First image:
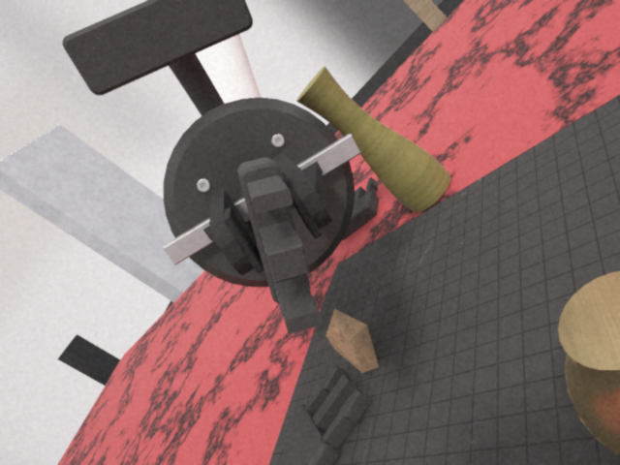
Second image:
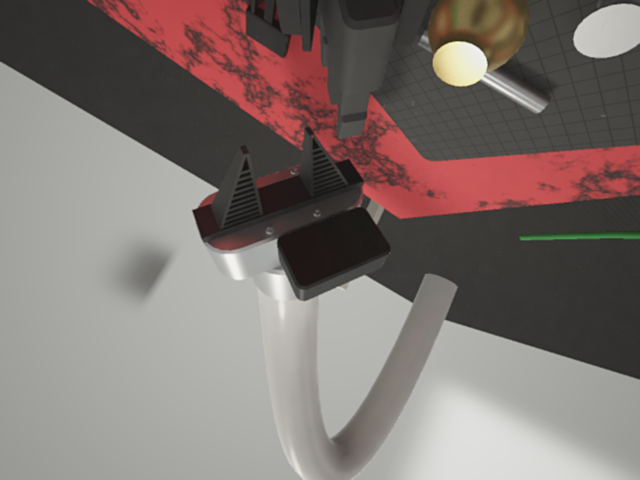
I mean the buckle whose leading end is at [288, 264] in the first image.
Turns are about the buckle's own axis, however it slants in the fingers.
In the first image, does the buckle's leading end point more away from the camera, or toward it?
toward

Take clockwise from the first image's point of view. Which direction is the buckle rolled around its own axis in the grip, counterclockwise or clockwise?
clockwise
